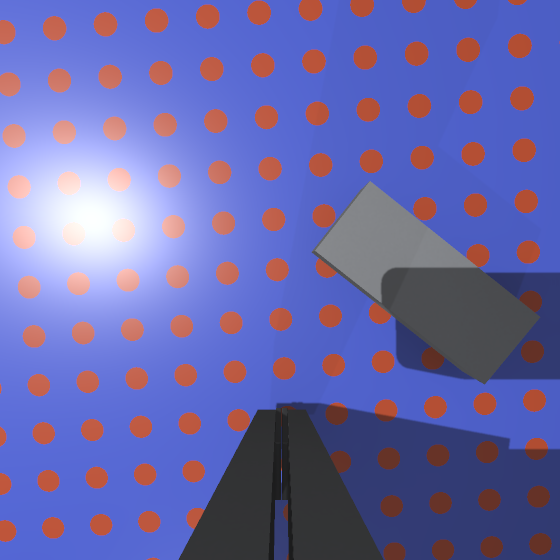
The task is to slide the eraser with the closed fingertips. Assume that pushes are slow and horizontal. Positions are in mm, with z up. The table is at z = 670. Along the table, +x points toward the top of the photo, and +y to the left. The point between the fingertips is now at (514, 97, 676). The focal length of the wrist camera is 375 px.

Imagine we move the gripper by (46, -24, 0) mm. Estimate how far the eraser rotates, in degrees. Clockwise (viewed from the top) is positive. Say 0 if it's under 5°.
33

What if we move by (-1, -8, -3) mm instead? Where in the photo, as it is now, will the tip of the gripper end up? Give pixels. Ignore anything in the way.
(310, 430)

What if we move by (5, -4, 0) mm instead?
(295, 414)
